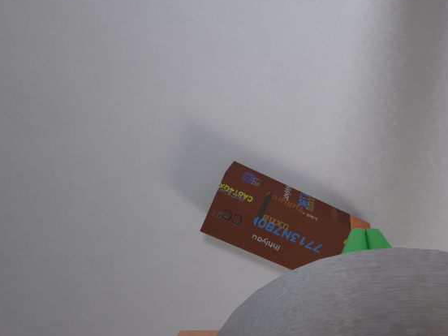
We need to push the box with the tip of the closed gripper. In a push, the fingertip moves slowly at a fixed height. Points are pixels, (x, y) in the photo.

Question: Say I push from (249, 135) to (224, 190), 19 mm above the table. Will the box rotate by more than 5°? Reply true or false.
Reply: true
